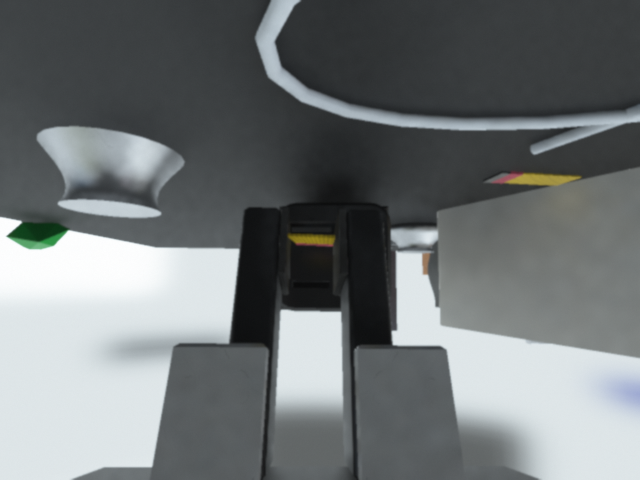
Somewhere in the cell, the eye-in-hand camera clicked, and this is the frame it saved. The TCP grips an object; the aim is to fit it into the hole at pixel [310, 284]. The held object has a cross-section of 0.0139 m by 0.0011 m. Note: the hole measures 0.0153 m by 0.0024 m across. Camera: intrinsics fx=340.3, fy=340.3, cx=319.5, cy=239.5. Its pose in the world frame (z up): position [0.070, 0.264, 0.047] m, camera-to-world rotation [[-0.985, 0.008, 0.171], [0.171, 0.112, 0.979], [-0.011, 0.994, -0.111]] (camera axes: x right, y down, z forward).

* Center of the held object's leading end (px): (315, 244)
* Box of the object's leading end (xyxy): [297, 242, 332, 246]
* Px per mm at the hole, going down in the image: 2.4
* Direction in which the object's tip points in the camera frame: [0.02, 0.08, 1.00]
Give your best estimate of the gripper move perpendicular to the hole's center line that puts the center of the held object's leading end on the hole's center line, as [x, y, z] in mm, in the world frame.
[2.4, -0.3, 16.1]
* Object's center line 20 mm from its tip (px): (313, 240)
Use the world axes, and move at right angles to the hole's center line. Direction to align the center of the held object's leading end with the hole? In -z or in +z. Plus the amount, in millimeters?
16 mm +z
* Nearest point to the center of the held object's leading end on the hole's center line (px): (308, 285)
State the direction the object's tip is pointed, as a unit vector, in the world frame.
[0.15, 0.99, -0.03]
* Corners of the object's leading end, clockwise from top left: (297, 242), (332, 243), (332, 246), (297, 245)
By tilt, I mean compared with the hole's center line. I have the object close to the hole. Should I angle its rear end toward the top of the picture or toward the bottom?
Top
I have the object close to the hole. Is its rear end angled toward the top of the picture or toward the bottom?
Bottom
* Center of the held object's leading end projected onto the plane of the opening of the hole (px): (317, 247)
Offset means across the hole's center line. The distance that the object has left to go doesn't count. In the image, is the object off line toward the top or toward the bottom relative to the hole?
Toward the top
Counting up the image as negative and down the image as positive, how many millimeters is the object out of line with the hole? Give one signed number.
-16 mm
